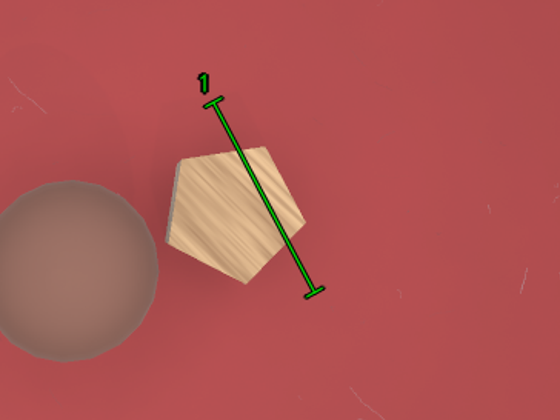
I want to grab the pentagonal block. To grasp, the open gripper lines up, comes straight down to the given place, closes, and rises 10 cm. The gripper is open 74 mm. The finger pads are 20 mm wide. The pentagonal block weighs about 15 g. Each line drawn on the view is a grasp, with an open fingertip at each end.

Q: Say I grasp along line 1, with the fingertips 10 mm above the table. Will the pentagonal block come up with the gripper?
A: Yes
